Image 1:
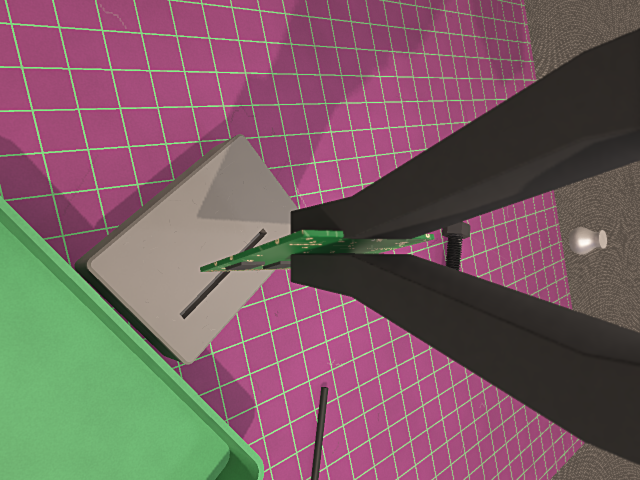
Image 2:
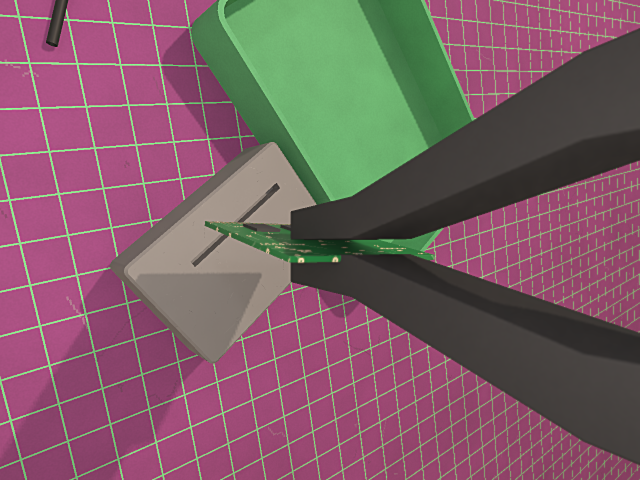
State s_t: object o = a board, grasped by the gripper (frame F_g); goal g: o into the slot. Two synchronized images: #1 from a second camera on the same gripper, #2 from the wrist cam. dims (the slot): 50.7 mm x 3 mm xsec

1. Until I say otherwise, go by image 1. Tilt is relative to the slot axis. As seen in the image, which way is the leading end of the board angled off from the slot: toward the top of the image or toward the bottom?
bottom

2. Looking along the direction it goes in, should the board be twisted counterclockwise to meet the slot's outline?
Yes.

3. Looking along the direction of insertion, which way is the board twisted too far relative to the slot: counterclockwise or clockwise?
clockwise

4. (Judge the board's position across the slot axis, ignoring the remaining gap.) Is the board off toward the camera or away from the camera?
away from the camera

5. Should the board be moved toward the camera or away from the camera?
toward the camera

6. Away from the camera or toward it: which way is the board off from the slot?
away

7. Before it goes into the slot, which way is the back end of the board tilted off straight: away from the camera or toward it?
The back end is tilted 1.8° away from the camera.
